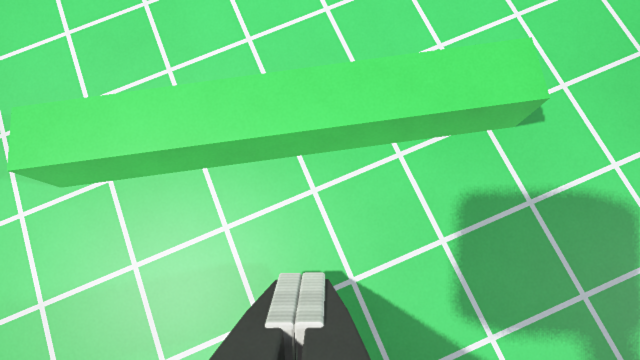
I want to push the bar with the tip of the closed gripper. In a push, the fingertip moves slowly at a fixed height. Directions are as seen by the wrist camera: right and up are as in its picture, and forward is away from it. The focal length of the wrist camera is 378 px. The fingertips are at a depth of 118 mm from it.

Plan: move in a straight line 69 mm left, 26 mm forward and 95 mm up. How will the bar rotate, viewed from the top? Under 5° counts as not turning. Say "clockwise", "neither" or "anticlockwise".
clockwise

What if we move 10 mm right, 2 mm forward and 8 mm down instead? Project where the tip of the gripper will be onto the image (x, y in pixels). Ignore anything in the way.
(334, 323)
